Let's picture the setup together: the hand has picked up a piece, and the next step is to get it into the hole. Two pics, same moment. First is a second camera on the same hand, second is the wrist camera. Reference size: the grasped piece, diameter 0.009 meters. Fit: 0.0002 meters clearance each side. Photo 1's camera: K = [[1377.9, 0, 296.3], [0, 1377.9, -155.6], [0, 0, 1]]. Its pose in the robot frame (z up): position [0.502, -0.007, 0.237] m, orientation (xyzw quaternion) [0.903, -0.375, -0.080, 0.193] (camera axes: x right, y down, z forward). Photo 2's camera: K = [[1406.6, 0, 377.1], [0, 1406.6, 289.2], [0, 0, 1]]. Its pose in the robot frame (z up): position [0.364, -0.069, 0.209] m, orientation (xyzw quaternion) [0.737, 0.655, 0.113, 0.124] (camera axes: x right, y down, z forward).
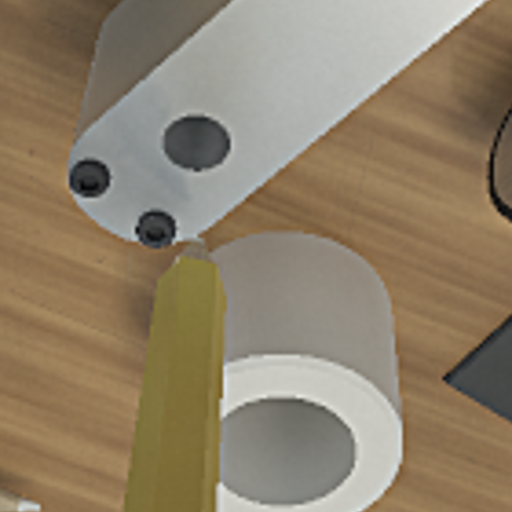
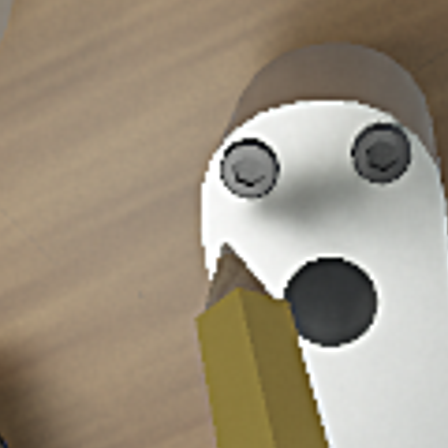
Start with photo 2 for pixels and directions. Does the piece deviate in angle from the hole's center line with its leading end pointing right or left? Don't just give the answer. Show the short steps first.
Leading end at [225, 246]
30 mm back along its center line: [269, 437]
If it were straight, that would be at [184, 371]
The difference has a component of 95.4 px right
At about 13.63 px/mm, that's 95.4 / 13.63 = 7.0 mm
Its rear end leans asin(7.0 / 30) = 13° that way, so its leading end points left
=> left
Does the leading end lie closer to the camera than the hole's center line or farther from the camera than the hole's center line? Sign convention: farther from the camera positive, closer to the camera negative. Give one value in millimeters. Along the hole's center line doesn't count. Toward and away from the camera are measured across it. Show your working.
Photo 2: leading end at [225, 246], hole at [330, 302]
Photo 1: leading end at [197, 237], hole at [196, 143]
Let g be the gap along the axis, d the offset away from photo 2's camera, and s the offset to the right in photo 2
s ≈ -10.8 mm
In photo 2 it looks -4.4 mm out along the axis: 0.34 g + 0.93 d + 0.11 s = -4.4
In photo 1 it looks 12.7 mm out along the axis: 0.6 g - 0.44 d - 0.67 s = 12.7
Solving: g = 5.2 mm, d = -5.3 mm
=> -5.3
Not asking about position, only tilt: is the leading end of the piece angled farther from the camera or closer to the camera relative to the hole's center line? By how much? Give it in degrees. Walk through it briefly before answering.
Leading end at [225, 246]
30 mm back along its center line: [269, 437]
If it were straight, that would be at [184, 371]
The difference has a component of 56.5 px farther from the camera
At about 12.41 px/mm, that's 56.5 / 12.41 = 4.6 mm
Its rear end leans asin(4.6 / 30) = 9° that way, so its leading end points closer to the camera
=> closer, 9°
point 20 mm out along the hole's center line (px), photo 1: [185, 240]
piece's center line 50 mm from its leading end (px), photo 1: [177, 444]
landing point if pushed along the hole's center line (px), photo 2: [231, 230]
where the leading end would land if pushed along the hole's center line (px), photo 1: [199, 213]
